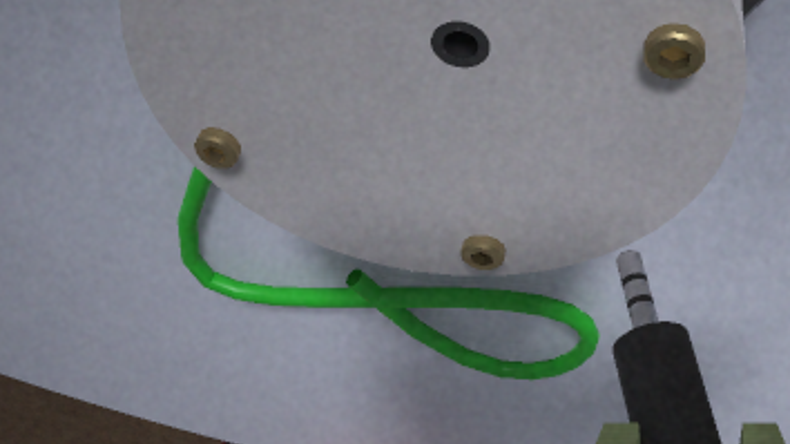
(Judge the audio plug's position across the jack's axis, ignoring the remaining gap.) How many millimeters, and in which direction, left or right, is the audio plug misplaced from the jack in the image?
24.6 mm, right

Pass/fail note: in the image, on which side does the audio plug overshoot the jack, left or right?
Right

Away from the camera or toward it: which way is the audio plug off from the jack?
away

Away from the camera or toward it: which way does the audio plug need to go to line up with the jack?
toward

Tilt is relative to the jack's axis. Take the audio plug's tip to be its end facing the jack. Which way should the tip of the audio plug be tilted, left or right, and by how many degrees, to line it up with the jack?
Right, 14 degrees

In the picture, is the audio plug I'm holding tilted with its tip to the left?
Yes

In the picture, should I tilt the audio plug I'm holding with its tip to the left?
No
